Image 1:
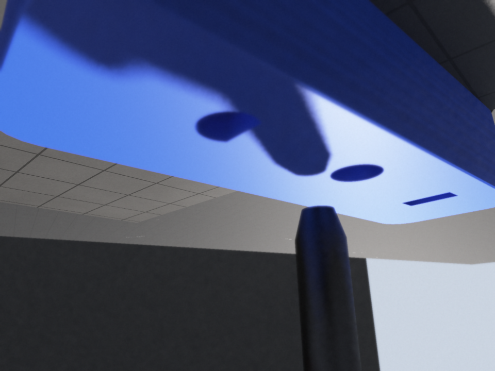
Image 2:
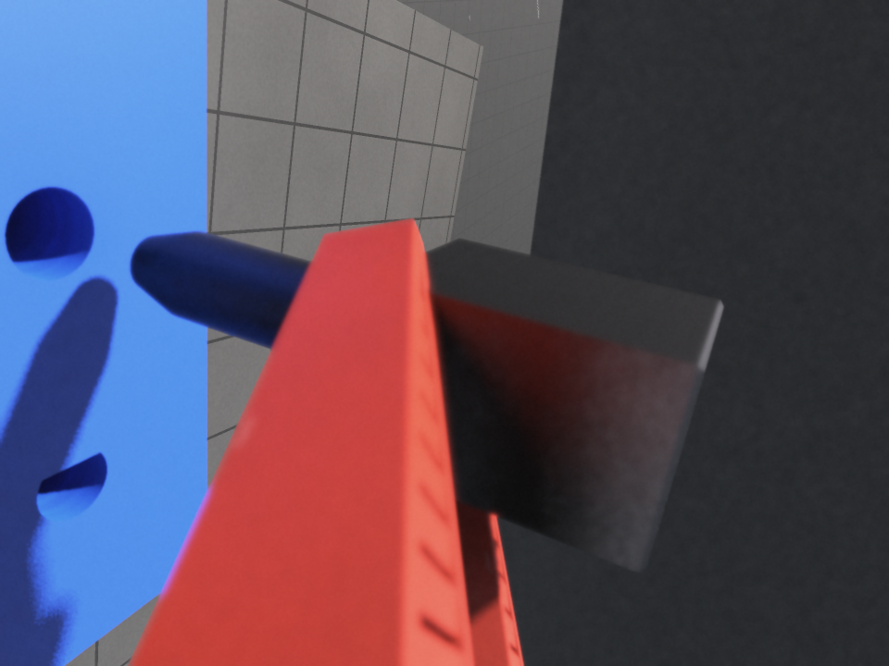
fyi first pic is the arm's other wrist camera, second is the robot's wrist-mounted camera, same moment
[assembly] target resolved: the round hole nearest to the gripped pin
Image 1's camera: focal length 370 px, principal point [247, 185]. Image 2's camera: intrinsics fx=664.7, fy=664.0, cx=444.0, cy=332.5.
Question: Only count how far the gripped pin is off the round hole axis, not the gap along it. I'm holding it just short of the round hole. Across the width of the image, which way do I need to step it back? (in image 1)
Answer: To the right.
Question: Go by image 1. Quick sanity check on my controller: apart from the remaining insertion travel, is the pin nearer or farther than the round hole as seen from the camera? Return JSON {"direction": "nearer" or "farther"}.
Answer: {"direction": "farther"}
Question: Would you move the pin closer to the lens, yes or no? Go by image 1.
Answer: Yes
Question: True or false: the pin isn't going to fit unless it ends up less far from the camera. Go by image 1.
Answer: True
